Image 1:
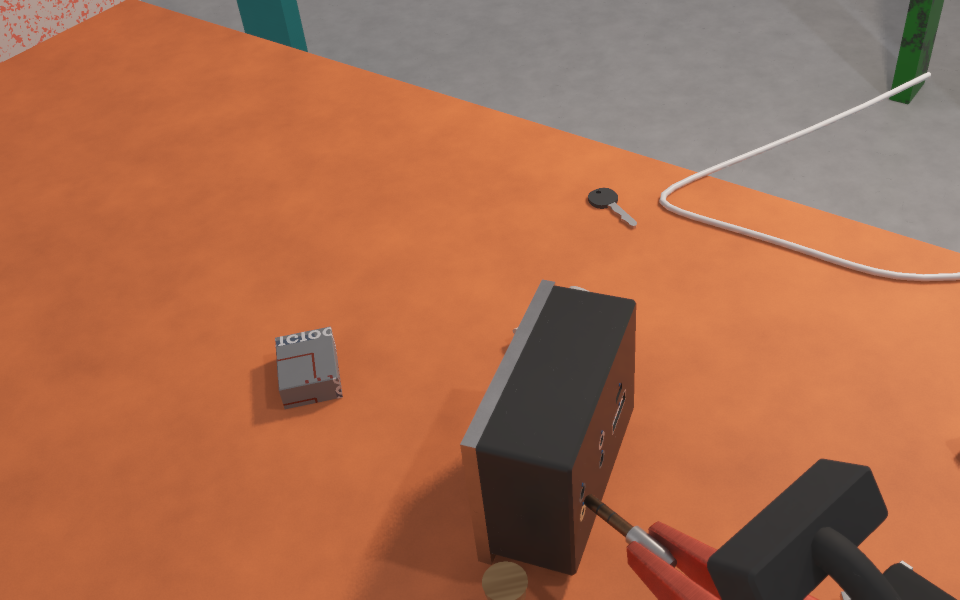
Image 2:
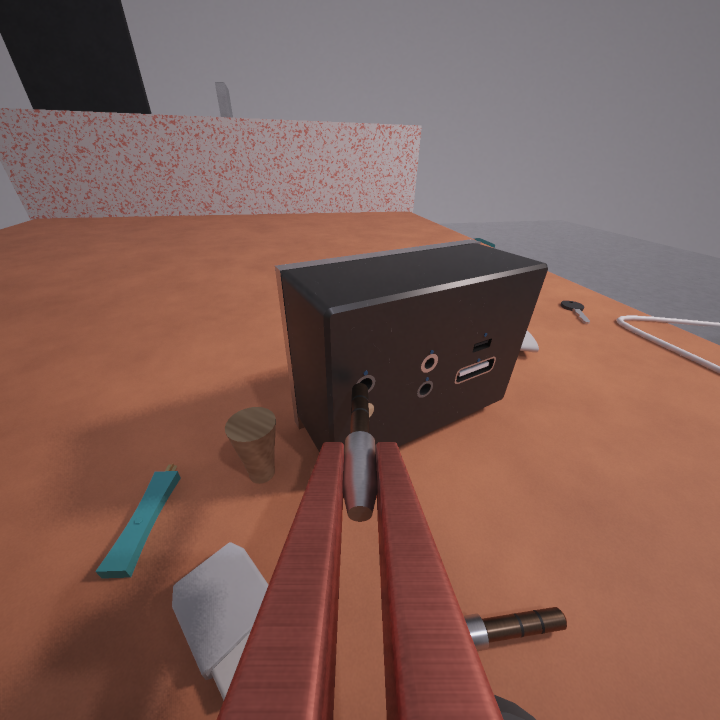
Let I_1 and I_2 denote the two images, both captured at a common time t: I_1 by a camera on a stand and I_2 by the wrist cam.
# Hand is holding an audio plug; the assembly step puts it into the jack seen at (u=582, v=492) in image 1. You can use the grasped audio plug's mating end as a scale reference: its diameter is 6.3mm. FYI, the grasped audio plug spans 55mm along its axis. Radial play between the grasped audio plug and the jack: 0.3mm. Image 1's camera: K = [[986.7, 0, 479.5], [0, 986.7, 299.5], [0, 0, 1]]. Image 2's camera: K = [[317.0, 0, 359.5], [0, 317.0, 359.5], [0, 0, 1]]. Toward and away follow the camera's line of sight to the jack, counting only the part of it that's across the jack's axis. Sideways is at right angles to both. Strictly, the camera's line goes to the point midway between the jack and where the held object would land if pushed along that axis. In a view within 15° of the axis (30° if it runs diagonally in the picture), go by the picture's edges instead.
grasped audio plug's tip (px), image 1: (587, 498)
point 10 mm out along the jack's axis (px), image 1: (602, 497)
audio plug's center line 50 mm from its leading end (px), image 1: (664, 560)
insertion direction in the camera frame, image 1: [-0.93, -0.18, 0.32]
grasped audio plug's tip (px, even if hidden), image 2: (360, 388)
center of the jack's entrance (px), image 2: (365, 385)
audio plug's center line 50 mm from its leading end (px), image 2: (360, 498)
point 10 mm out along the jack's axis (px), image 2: (378, 398)
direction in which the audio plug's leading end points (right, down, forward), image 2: [0.00, -0.49, 0.87]
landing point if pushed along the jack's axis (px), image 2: (355, 383)
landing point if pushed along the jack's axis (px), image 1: (579, 496)
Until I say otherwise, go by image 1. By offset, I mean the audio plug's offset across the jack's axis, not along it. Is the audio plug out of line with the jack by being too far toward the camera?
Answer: Yes
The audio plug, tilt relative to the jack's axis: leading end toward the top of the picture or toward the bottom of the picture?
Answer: up
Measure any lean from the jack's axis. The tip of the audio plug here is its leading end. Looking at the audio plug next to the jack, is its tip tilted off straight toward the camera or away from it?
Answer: Its tip is tilted off away from the camera.
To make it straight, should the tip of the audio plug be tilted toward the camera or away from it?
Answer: The tip should be tilted 22° toward the camera.
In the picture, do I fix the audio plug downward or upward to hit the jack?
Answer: Fix it upward in the picture.
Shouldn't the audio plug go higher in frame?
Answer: Yes
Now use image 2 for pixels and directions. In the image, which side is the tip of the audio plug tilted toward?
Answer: Right
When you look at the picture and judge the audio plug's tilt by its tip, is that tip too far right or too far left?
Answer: The tip is too far right.
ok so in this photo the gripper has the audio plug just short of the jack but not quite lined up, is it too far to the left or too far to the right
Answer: too far to the left
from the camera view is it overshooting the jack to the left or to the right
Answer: to the left
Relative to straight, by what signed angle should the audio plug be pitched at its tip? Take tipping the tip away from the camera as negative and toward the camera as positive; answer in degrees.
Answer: +21°
